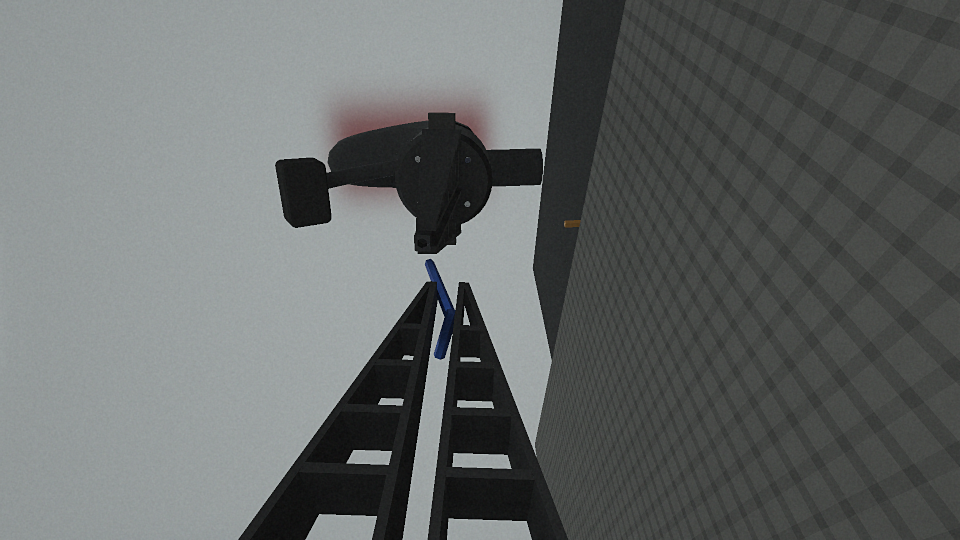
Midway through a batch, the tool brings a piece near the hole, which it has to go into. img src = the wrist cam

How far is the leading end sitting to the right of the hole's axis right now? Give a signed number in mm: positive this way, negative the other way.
5.7

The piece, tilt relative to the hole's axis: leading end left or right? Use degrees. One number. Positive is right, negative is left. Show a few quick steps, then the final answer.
Leading end at (429,262)
50 mm back along its center line: (451,316)
If it were straight, that would be at (415,318)
The difference has a component of 33.8 px right
At about 2.74 px/mm, that's 33.8 / 2.74 = 12.3 mm
Its rear end leans asin(12.3 / 50) = 14° that way, so its leading end points left
So: -14

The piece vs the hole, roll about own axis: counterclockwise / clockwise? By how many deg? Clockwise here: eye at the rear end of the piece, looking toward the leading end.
clockwise, 16 degrees

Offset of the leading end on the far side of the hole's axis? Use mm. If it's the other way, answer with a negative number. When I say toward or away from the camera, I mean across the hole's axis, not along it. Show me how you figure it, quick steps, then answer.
Leading end at (429,262), hole at (422,243)
Gap along the axis ≈ 7.9 mm
Pushed straight in, it lands at (430,256)
Its miss has a component of 10.0 px to the far side
Scale that way ≈ 1.88 px/mm
Offset = 10.0 / 1.88 = 5.3 mm
So: 5.3

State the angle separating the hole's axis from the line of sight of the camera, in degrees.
23 degrees

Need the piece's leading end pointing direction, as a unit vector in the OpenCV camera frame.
[-0.27, -0.41, 0.87]

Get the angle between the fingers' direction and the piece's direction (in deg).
20 degrees
